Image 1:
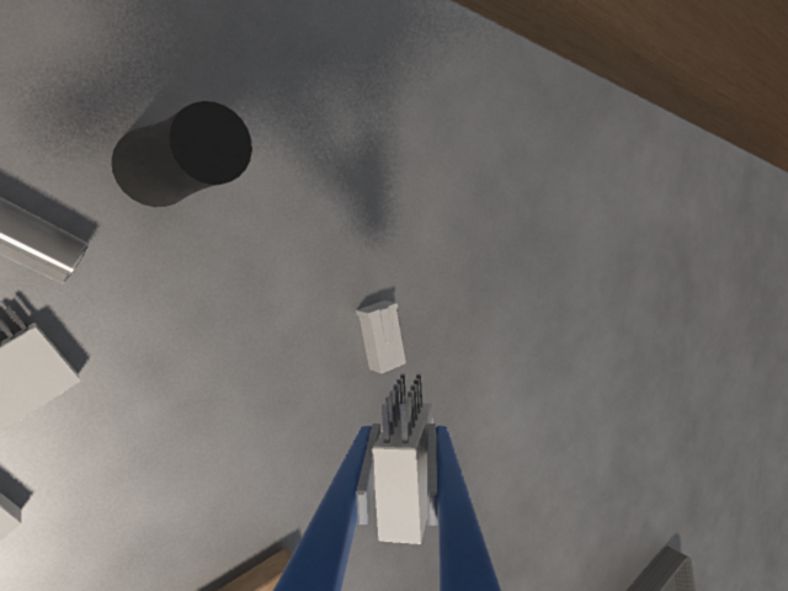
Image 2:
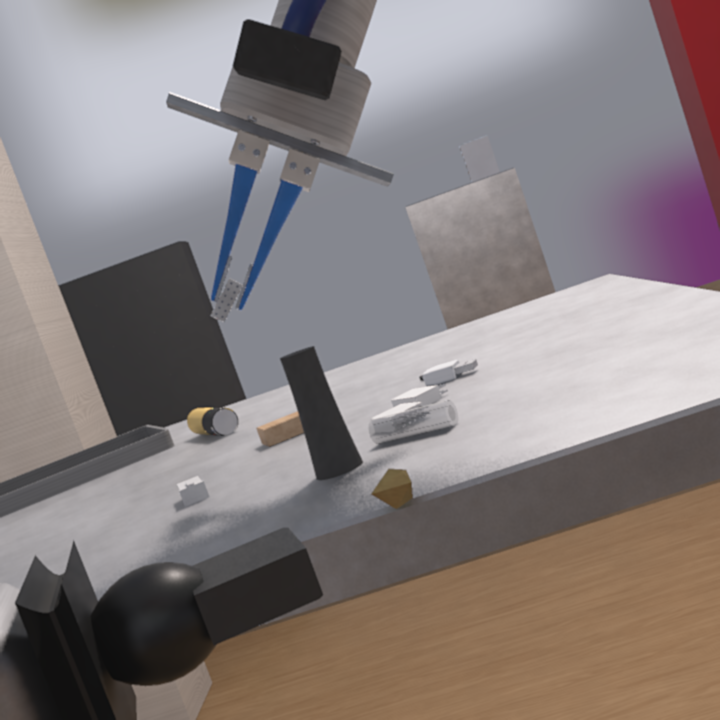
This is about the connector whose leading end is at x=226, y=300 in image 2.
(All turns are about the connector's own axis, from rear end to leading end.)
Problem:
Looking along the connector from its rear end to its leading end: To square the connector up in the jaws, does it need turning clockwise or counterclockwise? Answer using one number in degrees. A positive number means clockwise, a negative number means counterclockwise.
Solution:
8
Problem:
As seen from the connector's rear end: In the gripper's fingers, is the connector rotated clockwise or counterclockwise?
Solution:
Counterclockwise
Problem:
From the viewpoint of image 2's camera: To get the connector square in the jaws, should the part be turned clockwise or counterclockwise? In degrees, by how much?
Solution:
8 degrees counterclockwise
